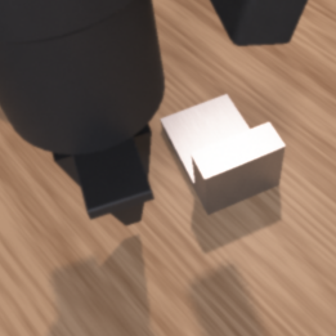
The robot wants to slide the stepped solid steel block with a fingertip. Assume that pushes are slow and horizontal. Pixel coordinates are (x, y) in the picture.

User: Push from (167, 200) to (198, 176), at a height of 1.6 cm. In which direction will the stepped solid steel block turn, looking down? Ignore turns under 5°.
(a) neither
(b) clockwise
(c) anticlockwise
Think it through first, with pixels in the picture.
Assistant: In the picture, it goes mostly right.
The center of mass is at (226, 157).
The push's line passes through the center of mass.
Pushing right, through the center of mass, slides it with almost no turn.
Answer: a
